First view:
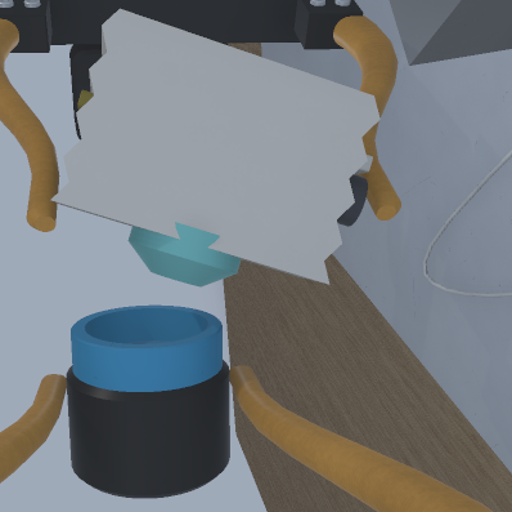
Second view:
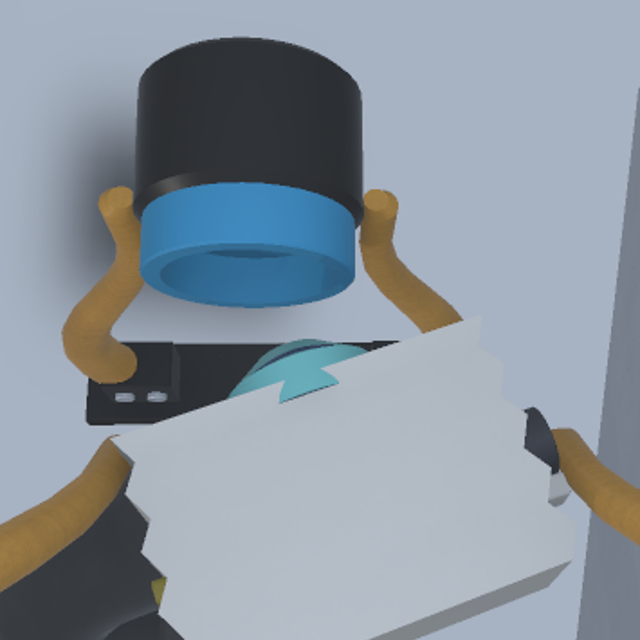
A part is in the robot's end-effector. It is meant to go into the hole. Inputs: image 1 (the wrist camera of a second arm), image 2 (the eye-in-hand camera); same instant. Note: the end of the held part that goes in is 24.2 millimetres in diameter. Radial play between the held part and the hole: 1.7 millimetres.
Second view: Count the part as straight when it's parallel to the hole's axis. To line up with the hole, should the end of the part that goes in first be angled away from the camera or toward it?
toward
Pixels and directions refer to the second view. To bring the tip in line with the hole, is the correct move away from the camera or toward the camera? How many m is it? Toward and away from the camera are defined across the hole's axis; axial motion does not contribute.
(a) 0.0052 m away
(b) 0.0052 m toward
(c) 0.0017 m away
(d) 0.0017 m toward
b
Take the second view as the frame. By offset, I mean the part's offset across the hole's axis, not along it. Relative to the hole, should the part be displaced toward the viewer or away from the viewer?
Toward the viewer
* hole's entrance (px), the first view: [146, 324]
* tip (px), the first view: [175, 279]
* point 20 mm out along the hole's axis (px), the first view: [143, 236]
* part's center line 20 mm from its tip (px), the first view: [202, 189]
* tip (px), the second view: [290, 356]
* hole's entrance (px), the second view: [249, 278]
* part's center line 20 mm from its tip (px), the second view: [331, 468]
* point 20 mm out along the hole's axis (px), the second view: [247, 402]
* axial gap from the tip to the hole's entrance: 0.0114 m
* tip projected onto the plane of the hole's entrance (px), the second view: [290, 289]
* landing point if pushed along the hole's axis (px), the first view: [177, 330]
